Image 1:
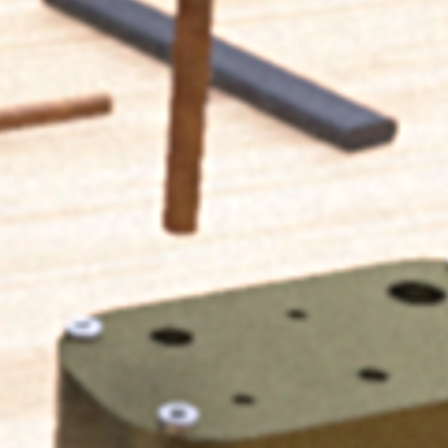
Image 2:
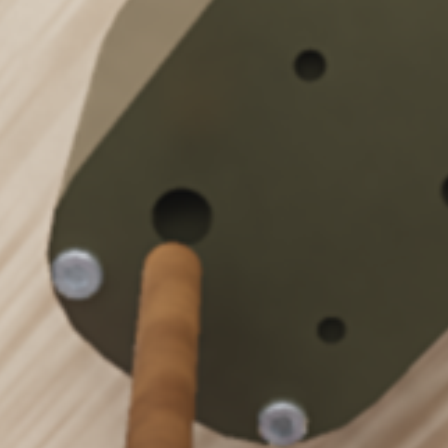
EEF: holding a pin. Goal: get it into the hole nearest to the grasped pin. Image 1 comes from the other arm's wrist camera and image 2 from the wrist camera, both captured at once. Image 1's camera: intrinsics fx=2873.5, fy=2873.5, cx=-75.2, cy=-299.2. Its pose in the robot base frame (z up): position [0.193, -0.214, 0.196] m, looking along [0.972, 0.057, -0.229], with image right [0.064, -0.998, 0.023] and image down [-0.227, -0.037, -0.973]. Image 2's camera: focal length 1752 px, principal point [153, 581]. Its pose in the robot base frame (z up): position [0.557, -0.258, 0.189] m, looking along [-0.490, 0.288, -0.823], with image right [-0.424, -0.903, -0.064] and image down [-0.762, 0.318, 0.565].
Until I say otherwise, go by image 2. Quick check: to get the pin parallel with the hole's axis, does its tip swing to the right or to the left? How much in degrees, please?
1.2 degrees right
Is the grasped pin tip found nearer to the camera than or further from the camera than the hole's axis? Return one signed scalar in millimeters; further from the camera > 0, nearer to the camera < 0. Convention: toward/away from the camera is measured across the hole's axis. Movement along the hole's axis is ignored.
-1.0
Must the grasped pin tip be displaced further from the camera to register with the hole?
yes
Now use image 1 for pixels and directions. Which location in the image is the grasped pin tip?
[179, 228]
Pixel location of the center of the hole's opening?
[171, 337]
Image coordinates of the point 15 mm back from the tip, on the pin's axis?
[188, 108]
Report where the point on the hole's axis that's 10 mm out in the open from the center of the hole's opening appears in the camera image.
[175, 258]
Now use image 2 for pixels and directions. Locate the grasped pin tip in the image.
[172, 270]
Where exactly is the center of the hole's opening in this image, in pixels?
[182, 217]
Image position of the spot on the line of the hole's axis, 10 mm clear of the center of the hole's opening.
[175, 265]
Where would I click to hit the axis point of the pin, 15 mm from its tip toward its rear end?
[165, 356]
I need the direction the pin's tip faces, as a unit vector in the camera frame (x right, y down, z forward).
[0.04, -0.57, 0.82]
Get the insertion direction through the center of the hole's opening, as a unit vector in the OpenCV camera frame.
[0.06, -0.56, 0.82]
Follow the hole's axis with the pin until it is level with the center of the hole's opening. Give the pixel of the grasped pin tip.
[181, 205]
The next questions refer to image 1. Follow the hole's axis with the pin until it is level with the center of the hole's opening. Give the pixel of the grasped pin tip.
[174, 333]
